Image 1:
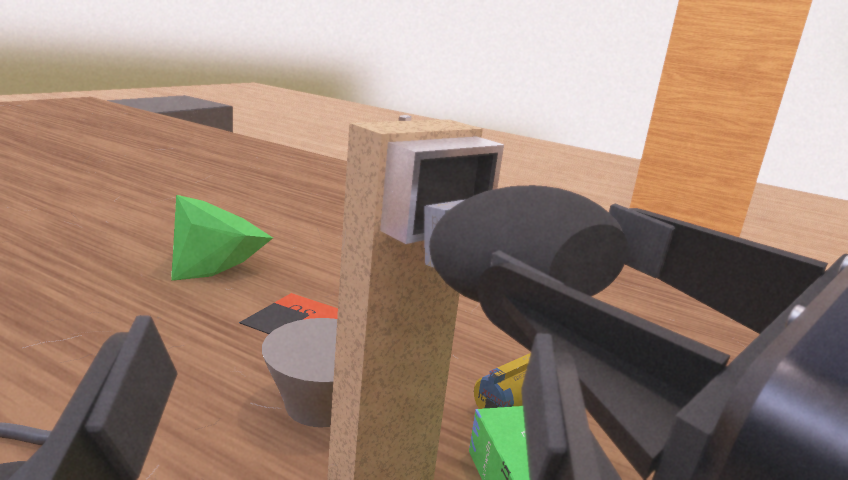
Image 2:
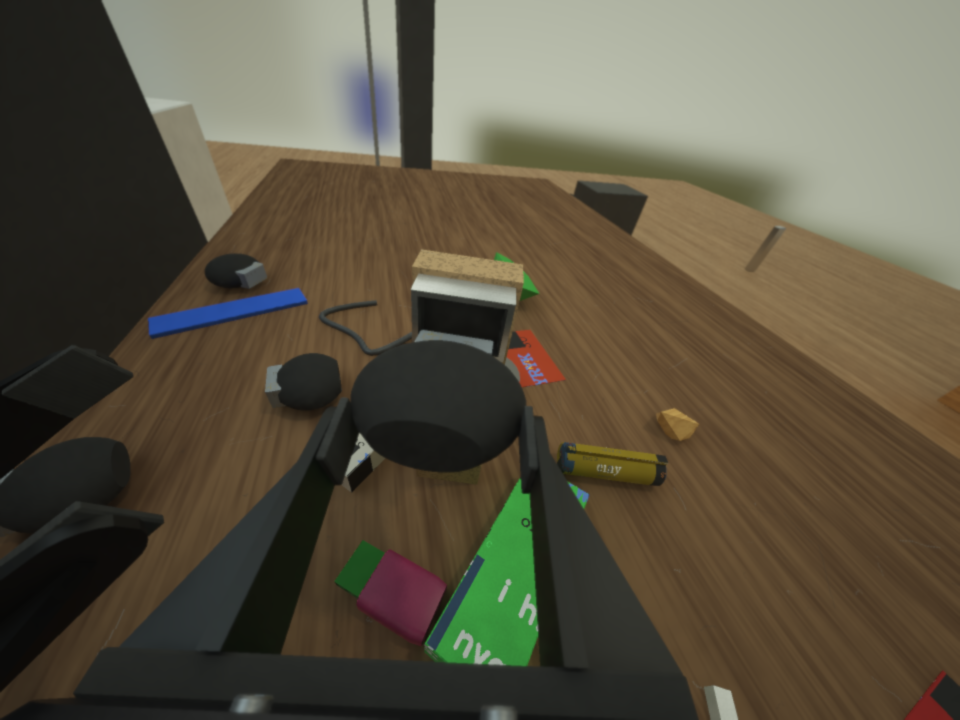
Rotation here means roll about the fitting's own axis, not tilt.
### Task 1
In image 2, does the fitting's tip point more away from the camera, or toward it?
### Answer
Away
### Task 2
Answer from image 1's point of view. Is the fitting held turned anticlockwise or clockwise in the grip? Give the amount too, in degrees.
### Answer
Clockwise, 5 deg
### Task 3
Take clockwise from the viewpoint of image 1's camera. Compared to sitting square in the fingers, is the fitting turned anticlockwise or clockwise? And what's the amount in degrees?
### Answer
Clockwise, 5 deg
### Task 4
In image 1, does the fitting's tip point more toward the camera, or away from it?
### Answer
Away
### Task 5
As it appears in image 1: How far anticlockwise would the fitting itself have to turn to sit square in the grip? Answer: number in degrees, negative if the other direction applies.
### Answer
+5
